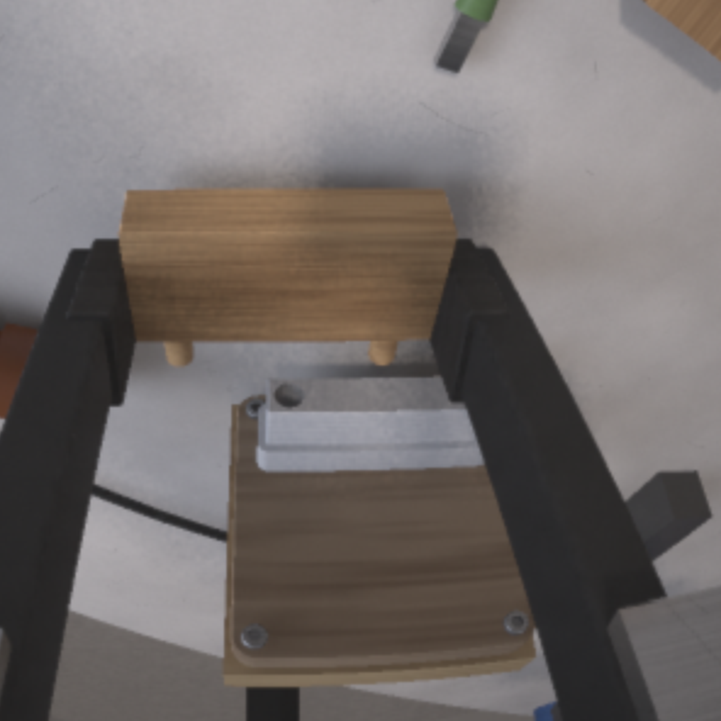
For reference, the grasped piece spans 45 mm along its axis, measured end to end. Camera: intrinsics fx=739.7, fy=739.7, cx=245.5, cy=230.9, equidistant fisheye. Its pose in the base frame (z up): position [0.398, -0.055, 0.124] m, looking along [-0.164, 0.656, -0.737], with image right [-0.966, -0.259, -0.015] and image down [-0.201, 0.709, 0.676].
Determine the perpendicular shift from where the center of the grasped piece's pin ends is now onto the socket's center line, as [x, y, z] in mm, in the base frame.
[-24.2, -6.6, 4.8]

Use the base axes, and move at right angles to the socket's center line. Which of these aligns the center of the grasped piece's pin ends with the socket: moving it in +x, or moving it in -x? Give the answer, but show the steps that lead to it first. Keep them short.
Move right ≈ 25.5 mm, along [-0.95, -0.26, 0.18]
Move away from the camera ≈ -0.2 mm, along [-0.17, -0.05, -0.98]
x: 25.5 × -0.95 + -0.2 × -0.17 = -24.2 mm
Final answer: -x

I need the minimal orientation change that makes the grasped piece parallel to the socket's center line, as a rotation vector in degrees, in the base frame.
[0, 0, 0]

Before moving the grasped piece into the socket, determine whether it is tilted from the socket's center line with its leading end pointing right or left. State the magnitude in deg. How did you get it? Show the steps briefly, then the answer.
Leading end at (281, 357)
30 mm back along its center line: (286, 264)
If it were straight, that would be at (286, 264)
The difference has a component of 0.0 px right
At about 5.02 px/mm, that's 0.0 / 5.02 = 0.0 mm
Its rear end leans asin(0.0 / 30) = 0° that way
Final answer: 0°

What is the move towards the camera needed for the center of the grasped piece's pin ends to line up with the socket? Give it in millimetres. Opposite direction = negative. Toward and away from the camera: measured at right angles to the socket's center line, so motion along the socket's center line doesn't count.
0.2

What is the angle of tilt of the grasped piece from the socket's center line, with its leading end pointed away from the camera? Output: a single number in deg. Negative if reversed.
0
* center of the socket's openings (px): (387, 394)
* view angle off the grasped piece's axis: 38°
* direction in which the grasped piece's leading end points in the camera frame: [0.00, 0.74, 0.68]
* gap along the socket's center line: 8.2 mm
